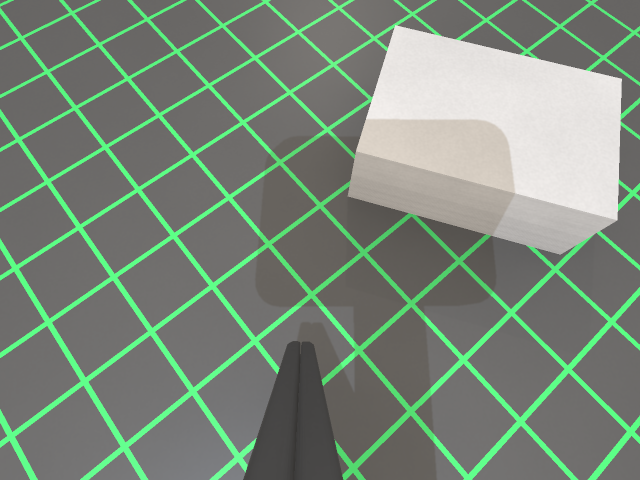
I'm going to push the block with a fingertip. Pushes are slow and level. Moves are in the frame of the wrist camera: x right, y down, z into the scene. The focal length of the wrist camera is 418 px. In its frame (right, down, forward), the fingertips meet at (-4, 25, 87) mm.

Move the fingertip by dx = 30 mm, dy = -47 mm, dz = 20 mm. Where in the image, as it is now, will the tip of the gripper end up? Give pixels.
(420, 152)

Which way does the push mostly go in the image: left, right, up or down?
up

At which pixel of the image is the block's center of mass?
(478, 140)

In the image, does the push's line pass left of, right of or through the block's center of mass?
Left of it

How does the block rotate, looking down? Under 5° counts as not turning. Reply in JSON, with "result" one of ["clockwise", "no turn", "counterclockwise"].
{"result": "clockwise"}
